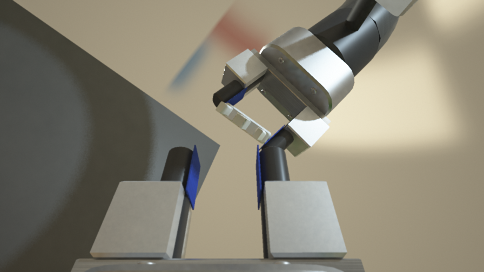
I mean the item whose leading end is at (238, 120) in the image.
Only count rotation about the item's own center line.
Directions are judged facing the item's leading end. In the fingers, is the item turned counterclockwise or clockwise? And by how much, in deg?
9.6 deg counterclockwise
